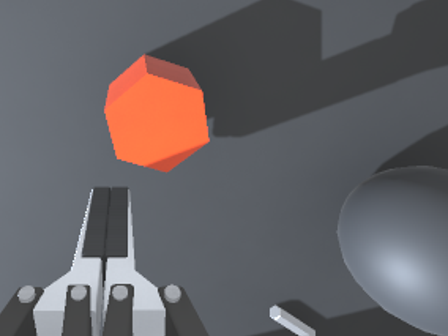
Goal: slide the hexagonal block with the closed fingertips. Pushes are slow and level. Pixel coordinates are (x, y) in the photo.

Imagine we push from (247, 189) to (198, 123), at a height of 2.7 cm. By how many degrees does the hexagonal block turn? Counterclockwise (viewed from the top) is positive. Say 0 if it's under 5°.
26
